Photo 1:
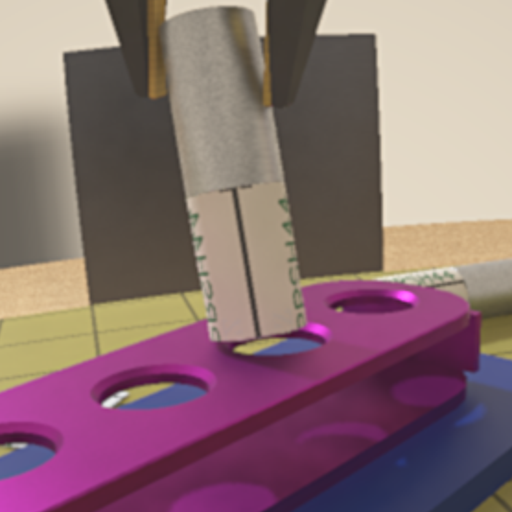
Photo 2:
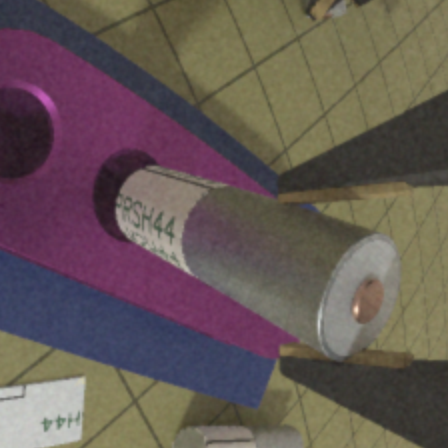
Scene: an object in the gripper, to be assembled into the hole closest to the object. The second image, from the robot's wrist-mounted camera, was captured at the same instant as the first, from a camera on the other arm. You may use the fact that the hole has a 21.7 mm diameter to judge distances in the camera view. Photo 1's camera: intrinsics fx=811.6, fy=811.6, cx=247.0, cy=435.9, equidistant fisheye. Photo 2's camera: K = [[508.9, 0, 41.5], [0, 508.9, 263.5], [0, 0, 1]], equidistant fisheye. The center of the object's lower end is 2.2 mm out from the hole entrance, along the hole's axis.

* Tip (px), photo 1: (259, 333)
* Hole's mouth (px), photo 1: (277, 336)
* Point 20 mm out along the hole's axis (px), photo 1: (272, 248)
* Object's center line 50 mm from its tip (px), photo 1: (221, 106)
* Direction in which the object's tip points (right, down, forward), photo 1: [0.16, 0.96, 0.22]
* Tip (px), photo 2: (151, 205)
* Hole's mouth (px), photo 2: (132, 195)
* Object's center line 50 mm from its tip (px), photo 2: (282, 261)
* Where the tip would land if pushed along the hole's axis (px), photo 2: (146, 205)
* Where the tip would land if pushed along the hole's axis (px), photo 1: (259, 342)
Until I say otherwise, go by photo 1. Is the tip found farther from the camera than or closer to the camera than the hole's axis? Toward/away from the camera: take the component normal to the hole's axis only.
Closer
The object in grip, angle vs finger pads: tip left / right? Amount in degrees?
Right, 17.4°
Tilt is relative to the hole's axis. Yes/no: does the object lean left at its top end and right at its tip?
yes
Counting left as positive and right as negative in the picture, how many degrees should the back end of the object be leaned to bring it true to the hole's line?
-5.7°
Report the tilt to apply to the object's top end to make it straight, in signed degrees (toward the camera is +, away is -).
+11.1°
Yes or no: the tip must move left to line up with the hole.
No
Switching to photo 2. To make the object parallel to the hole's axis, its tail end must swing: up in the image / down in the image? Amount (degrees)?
Up, 9.3°
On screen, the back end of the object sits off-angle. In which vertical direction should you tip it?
Up
